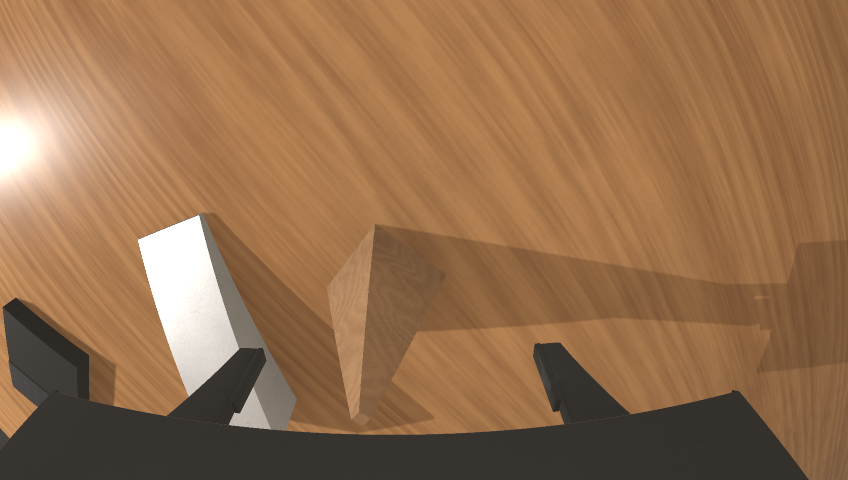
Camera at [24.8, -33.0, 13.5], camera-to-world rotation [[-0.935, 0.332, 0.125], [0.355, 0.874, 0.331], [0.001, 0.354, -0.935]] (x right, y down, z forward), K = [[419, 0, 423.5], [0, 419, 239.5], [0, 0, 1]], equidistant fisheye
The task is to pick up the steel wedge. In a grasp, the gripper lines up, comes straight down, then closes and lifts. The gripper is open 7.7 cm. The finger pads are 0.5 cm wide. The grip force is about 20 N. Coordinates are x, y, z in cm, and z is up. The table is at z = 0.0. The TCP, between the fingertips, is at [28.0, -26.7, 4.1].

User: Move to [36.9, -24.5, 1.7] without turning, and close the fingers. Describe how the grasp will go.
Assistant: It's held firmly, and lifts cleanly.
